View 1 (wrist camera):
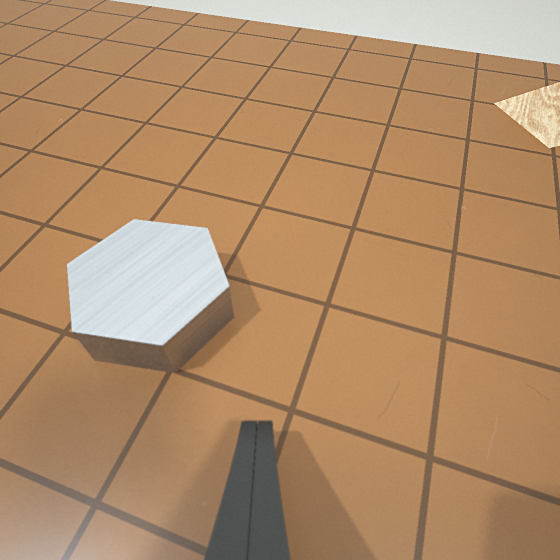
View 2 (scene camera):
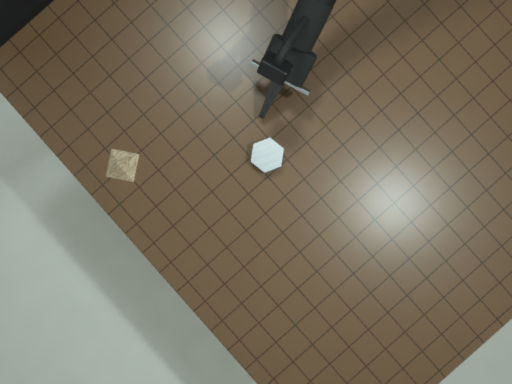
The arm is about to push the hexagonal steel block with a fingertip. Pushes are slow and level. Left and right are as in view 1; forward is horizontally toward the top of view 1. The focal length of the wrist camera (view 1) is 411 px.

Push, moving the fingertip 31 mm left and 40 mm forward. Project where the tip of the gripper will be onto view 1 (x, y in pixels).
(171, 311)

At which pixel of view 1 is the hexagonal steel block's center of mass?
(153, 291)

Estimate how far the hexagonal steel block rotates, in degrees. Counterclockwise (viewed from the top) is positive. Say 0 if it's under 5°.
0

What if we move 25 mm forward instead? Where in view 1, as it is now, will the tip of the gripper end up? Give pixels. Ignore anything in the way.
(260, 350)

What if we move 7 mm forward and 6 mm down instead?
(259, 410)

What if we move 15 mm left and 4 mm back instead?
(204, 444)

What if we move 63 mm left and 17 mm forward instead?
(55, 371)

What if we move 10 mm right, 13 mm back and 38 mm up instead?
(301, 429)
